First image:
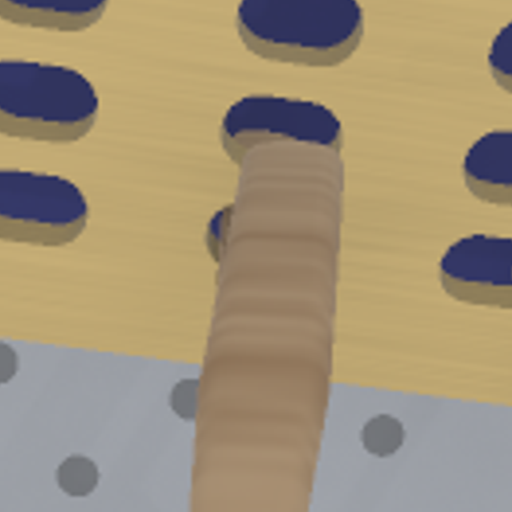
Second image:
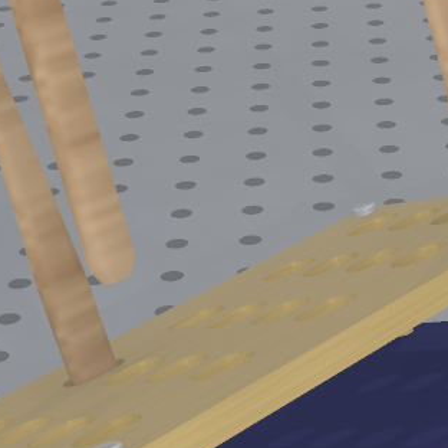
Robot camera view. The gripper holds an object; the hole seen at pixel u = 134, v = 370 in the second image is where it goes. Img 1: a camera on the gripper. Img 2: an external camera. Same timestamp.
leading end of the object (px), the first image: [294, 156]
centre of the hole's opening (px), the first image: [281, 136]
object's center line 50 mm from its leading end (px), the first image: [269, 349]
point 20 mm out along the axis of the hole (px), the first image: [281, 198]
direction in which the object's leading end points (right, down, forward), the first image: [0.10, -0.58, 0.81]
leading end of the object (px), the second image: [117, 279]
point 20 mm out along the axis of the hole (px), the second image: [104, 285]
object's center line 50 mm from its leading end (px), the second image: [50, 53]
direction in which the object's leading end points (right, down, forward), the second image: [0.27, 0.95, 0.15]
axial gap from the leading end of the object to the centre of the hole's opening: 21.0 mm
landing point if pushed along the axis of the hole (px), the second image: [148, 370]
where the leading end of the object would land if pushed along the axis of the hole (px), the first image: [293, 93]
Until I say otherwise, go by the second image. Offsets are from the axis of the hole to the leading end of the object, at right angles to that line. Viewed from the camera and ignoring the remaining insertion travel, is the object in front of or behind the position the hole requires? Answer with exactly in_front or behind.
in_front
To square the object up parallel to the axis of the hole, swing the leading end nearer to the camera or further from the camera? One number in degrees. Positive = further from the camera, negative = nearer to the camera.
1.4
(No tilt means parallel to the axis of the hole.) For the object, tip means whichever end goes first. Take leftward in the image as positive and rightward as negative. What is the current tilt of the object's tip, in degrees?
2.9°
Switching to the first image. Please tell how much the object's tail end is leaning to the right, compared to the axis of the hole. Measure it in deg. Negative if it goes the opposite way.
-3.0
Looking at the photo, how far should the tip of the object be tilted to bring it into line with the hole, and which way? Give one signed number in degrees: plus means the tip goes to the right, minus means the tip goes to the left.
-3.0°
